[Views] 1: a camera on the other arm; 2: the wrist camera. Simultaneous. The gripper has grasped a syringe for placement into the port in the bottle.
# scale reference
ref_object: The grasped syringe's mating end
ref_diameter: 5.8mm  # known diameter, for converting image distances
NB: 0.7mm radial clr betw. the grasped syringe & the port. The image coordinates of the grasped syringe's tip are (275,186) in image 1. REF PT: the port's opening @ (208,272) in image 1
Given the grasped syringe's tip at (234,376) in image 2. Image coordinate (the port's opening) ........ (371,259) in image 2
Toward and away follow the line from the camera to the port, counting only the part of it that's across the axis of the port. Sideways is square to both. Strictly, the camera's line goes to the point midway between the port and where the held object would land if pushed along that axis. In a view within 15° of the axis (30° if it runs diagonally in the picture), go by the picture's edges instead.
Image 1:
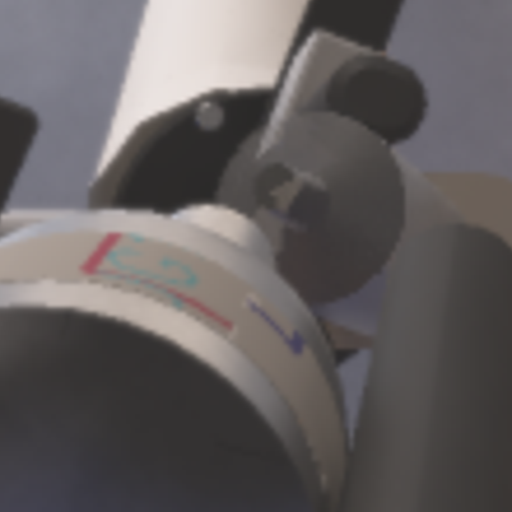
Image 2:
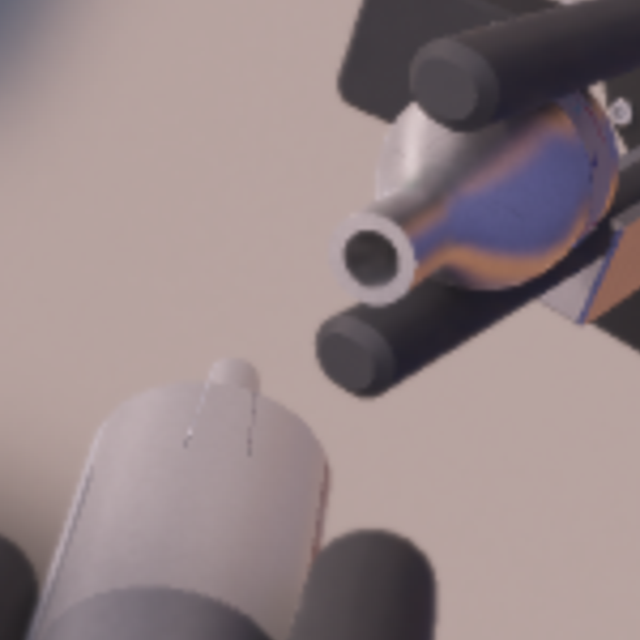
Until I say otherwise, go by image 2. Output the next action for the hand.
Tilt the syringe's tail end 25° toward the top of the picture and 5° away from the viewer, pivoting on its tip. Shift the syringe 2.0 mm toward the top of the picture. Then slide it straight in.
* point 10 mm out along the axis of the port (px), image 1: (227,236)
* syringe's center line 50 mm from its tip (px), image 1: (382,250)
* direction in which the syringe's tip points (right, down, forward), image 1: [-0.12, -0.29, -0.95]
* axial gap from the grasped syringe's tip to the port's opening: 33.7 mm
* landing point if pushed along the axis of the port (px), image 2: (381,273)
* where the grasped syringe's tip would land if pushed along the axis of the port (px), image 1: (220,293)
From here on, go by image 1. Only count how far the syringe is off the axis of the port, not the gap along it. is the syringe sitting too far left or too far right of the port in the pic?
too far right
